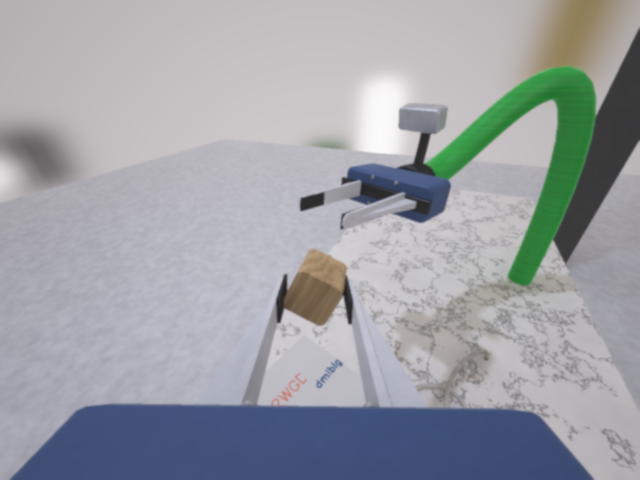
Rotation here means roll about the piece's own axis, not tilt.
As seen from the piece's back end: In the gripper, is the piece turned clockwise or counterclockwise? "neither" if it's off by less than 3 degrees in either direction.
clockwise
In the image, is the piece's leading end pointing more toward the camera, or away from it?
away
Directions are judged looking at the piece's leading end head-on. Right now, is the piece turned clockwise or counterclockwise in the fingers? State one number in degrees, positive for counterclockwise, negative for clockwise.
+25
